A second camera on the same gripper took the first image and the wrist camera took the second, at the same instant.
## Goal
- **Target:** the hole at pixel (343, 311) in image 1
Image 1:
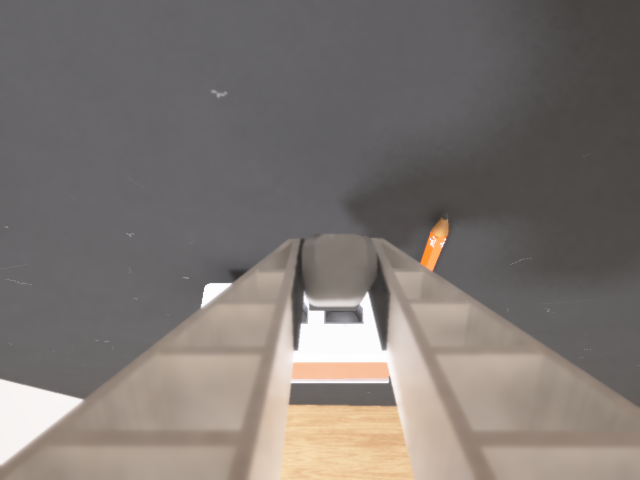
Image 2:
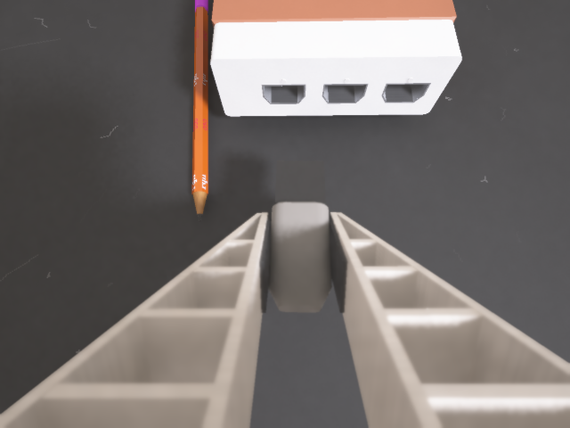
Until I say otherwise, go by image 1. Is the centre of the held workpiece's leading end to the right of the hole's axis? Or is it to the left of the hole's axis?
left
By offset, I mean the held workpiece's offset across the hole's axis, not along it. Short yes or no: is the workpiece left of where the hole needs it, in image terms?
Yes
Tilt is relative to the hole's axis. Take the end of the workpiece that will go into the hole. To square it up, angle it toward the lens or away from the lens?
Toward the lens
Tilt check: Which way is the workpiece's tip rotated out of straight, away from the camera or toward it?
The tip is rotated 8° away from the camera.
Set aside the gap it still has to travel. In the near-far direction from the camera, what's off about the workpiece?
It's too near the camera.
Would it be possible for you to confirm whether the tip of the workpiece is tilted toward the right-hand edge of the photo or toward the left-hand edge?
It is tilted toward the left-hand edge.
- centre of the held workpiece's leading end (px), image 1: (332, 297)
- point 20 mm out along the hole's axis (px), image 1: (345, 296)
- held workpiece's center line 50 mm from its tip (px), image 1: (340, 252)
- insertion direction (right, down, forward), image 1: [0.01, 0.49, 0.87]
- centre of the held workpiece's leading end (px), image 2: (300, 169)
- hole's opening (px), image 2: (284, 94)
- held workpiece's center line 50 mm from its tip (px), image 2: (299, 307)
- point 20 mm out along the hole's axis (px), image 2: (284, 133)
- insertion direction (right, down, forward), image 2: [0.00, -0.94, 0.35]
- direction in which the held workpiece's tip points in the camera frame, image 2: [0.02, -0.88, 0.48]
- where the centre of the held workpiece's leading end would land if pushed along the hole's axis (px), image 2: (298, 80)
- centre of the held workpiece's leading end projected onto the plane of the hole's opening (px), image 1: (330, 328)
